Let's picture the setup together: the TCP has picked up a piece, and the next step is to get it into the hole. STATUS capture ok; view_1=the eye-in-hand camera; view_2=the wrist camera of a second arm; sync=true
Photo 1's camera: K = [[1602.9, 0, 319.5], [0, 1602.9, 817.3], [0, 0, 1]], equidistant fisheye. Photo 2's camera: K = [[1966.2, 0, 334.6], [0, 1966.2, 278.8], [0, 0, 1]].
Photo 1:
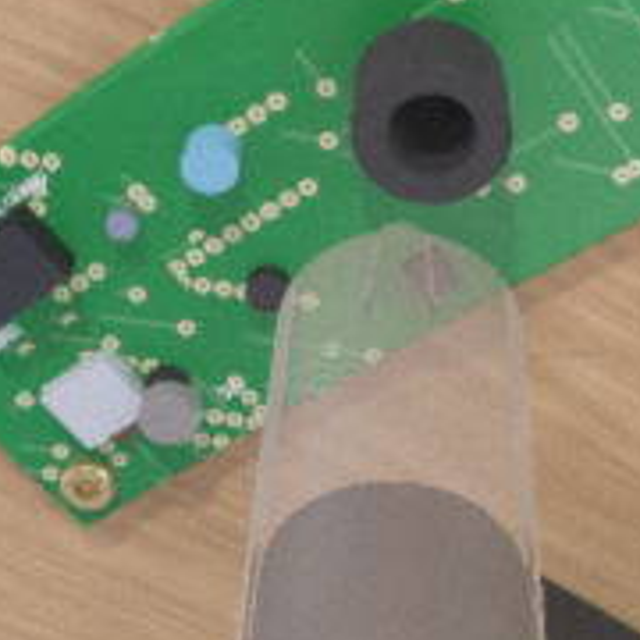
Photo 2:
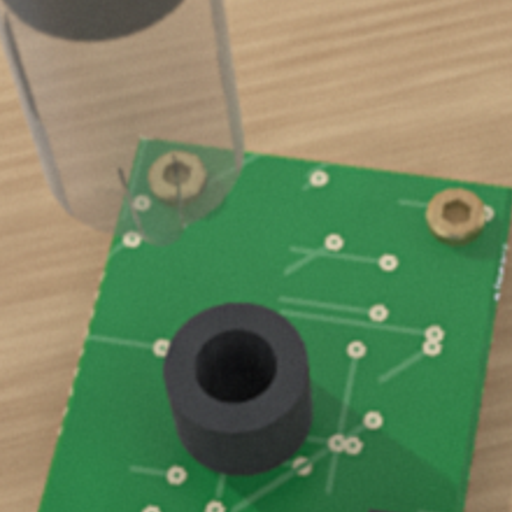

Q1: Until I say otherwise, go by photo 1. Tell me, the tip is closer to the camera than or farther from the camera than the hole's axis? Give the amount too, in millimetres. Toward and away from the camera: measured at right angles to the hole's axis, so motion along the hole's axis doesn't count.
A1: 3.3 mm closer
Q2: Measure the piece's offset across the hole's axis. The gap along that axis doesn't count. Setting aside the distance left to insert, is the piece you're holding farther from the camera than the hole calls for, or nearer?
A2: Nearer
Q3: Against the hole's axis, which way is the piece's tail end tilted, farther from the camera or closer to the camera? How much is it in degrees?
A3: 0 degrees
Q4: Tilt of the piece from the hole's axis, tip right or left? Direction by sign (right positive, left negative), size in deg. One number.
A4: +1
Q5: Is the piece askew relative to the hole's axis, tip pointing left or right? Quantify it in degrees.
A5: 1 degree right
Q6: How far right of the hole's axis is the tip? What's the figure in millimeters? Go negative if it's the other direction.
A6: -2.5
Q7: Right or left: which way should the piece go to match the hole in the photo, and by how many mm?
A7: Right, 2.5 mm
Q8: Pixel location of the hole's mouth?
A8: [431, 134]
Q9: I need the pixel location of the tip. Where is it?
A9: [401, 244]
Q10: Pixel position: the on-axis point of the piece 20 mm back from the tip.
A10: [397, 408]
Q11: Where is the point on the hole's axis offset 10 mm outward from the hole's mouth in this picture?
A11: [434, 188]
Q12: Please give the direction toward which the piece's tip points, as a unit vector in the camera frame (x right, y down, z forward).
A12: [0.05, -0.77, 0.64]
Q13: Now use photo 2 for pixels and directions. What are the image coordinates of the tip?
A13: [162, 226]
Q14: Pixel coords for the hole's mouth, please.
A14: [235, 366]
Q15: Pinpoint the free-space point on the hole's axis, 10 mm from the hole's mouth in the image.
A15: [226, 315]
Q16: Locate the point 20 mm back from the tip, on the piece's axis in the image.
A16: [129, 90]
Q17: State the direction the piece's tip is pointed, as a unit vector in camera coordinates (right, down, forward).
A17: [0.04, 0.48, 0.88]
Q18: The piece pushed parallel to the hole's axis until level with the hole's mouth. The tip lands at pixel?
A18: [191, 362]
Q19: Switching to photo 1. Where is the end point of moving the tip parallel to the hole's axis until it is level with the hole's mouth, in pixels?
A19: [400, 100]
